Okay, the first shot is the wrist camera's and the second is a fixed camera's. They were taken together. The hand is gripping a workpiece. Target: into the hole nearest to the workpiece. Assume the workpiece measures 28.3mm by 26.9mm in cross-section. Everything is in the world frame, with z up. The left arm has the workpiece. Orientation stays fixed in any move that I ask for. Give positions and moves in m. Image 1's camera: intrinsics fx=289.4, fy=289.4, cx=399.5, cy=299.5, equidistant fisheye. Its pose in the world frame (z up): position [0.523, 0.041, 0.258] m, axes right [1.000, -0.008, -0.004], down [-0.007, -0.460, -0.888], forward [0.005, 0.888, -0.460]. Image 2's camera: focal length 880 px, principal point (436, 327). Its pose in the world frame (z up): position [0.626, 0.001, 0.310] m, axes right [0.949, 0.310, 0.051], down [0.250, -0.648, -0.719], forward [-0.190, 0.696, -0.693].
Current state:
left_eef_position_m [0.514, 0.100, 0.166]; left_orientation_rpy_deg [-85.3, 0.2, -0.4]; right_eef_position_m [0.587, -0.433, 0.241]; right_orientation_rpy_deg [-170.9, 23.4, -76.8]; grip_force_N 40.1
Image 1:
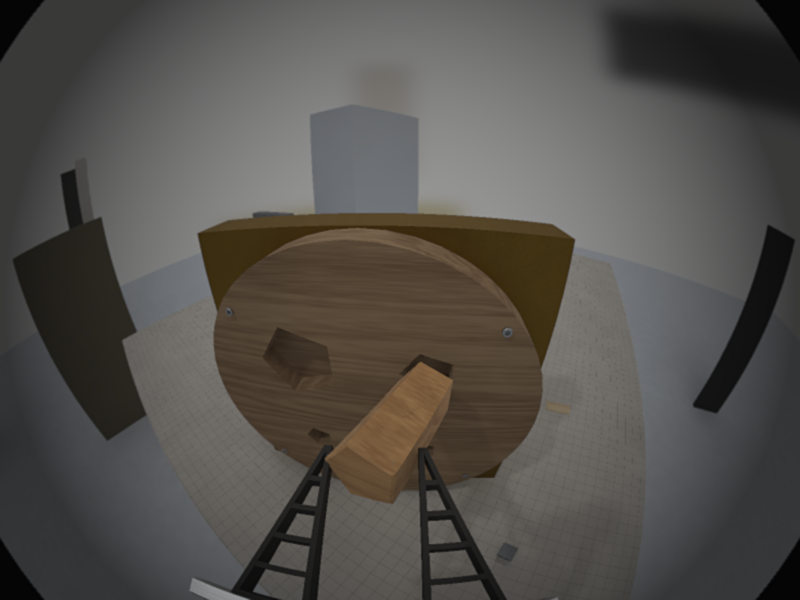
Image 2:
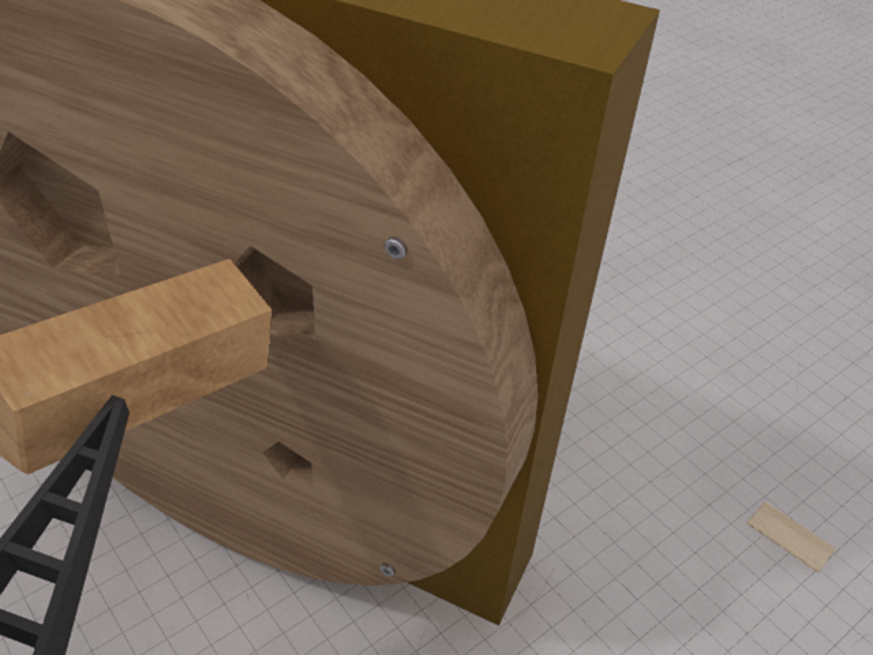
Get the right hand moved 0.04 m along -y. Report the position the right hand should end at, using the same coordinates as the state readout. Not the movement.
[0.587, -0.473, 0.241]

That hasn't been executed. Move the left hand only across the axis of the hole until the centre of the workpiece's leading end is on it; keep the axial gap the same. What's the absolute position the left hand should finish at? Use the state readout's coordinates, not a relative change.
[0.514, 0.100, 0.161]
